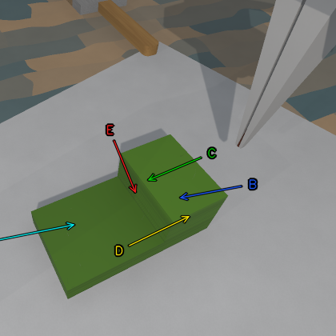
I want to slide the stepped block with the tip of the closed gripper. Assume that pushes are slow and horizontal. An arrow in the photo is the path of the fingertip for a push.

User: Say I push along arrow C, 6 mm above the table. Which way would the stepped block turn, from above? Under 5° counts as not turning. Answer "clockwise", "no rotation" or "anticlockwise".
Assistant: anticlockwise
